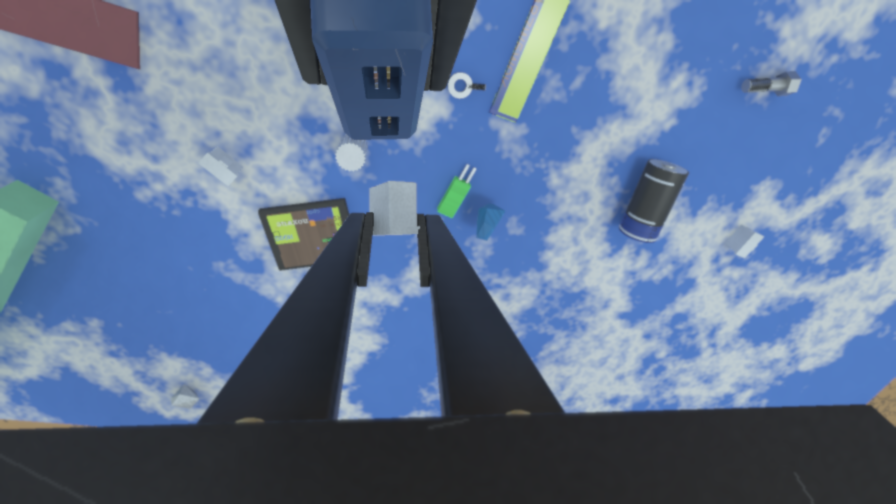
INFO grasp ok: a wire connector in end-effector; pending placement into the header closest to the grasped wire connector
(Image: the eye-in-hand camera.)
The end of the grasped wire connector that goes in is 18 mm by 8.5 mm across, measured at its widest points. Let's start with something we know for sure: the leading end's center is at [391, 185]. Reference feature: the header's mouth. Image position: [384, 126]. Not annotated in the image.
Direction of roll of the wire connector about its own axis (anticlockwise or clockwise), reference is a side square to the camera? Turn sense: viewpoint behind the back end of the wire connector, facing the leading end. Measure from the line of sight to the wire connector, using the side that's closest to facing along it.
Clockwise
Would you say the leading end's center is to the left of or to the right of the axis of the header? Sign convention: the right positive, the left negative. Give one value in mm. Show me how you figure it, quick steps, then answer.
Leading end at [391, 185], header at [384, 126]
Gap along the axis ≈ 19.5 mm
Pushed straight in, it lands at [388, 120]
Its miss has a component of 3.9 px to the right
Scale that way ≈ 3.3 px/mm
Offset = 3.9 / 3.3 = 1.2 mm
Final answer: 1.2
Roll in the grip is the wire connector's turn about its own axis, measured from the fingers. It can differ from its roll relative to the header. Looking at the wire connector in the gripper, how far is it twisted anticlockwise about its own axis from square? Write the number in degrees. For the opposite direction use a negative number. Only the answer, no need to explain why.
-22
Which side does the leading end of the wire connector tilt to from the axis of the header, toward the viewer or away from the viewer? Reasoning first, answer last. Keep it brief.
If it were straight, the wire connector would be seen about 79° from end-on
It's seen about 83° from end-on
Its back end leans 83 - 79 = 4° away from the viewer, so its leading end points toward the viewer
Final answer: Toward
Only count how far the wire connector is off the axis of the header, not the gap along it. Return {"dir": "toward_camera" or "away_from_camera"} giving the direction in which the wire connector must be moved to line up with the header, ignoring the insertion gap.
{"dir": "away_from_camera"}
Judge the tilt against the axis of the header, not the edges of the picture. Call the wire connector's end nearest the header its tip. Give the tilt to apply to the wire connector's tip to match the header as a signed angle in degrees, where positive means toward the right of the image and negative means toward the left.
-2°
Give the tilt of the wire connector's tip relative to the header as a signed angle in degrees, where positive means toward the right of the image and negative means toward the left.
+2°
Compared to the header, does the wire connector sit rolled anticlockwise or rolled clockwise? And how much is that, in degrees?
Clockwise, 21°
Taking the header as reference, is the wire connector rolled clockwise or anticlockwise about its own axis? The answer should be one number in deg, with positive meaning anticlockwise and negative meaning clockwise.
-21
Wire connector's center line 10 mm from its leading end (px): [392, 219]
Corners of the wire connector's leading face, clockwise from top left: [368, 188], [388, 180], [417, 182], [394, 189]
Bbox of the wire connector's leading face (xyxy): [368, 180, 417, 189]
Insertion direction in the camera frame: [-0.06, -1.00, 0.03]
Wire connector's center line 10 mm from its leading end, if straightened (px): [393, 218]
